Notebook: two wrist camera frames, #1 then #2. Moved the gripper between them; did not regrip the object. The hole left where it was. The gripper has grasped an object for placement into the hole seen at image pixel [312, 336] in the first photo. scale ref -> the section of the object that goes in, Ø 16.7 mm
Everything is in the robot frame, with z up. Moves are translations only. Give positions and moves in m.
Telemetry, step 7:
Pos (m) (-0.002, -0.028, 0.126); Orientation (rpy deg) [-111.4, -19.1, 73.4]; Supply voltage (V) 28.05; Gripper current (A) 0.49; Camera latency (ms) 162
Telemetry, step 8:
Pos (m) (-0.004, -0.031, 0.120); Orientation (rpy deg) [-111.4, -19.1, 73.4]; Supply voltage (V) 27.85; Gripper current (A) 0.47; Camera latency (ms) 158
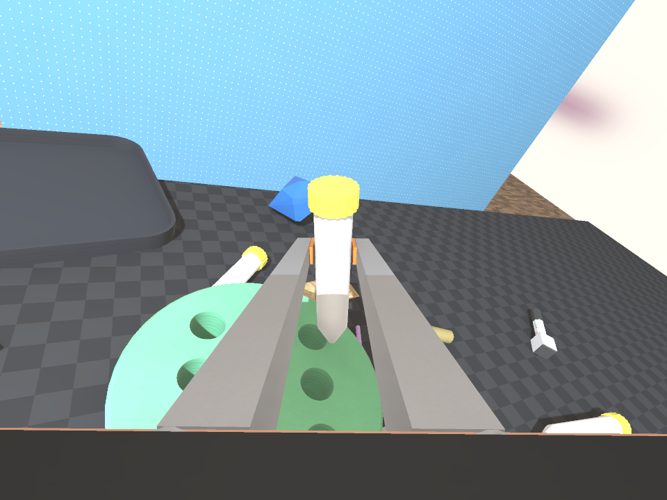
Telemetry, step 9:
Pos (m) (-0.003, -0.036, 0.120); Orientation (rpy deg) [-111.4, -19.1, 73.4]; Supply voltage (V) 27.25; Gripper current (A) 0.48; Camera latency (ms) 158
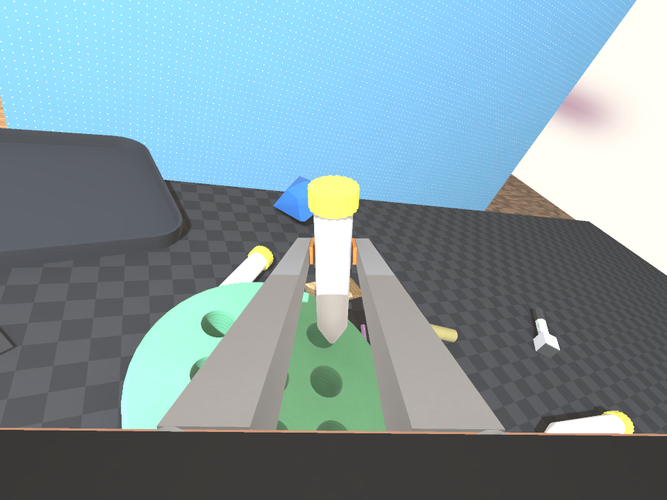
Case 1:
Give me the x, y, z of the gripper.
(-0.003, -0.036, 0.120)
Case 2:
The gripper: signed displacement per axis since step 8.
(0.001, -0.005, 0.000)
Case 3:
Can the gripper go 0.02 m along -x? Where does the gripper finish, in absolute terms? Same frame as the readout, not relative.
(-0.023, -0.036, 0.120)
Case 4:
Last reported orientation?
[-111.4, -19.1, 73.4]
